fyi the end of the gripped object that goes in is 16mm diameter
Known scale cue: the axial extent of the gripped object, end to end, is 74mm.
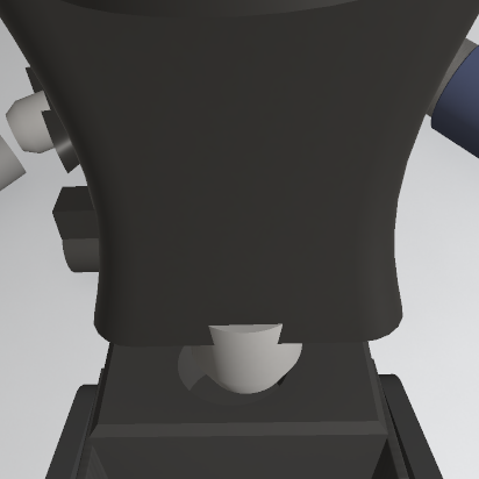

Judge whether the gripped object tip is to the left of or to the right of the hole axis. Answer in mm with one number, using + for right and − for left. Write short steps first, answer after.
Leading end at [246, 364], hole at [233, 361]
Gap along the axis ≈ 4.1 mm
Pushed straight in, it lands at [246, 381]
Its miss has a component of 12.9 px right
Scale that way ≈ 6.21 px/mm
Offset = 12.9 / 6.21 = 2.1 mm
=> 2.1

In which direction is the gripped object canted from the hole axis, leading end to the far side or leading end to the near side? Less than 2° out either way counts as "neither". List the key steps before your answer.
If it were straight, the gripped object would be seen about 42° from end-on
It's seen about 42° from end-on
Its back end leans 42 - 42 = 0°
=> neither

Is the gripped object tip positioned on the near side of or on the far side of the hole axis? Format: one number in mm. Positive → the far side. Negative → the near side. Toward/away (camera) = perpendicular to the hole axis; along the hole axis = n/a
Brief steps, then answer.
Leading end at [246, 364], hole at [233, 361]
Gap along the axis ≈ 4.1 mm
Pushed straight in, it lands at [246, 381]
Its miss has a component of 21.0 px to the near side
Scale that way ≈ 4.65 px/mm
Offset = 21.0 / 4.65 = 4.5 mm
=> -4.5

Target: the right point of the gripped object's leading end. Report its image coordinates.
[283, 363]

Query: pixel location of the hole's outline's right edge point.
[288, 359]

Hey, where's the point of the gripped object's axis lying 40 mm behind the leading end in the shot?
[241, 56]

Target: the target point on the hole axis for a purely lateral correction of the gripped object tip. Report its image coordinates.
[232, 343]
